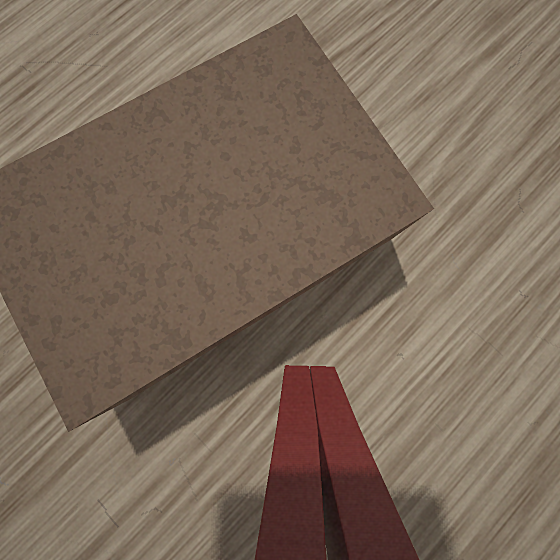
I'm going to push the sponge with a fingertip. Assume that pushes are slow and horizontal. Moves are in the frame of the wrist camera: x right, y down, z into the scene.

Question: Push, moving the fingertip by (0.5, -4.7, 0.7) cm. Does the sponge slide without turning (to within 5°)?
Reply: No.

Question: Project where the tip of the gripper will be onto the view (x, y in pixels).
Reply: (322, 235)

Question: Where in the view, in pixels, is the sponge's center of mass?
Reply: (207, 220)

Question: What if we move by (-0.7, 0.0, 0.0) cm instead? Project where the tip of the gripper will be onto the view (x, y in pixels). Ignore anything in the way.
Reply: (285, 387)

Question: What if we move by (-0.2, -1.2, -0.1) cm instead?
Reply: (302, 349)
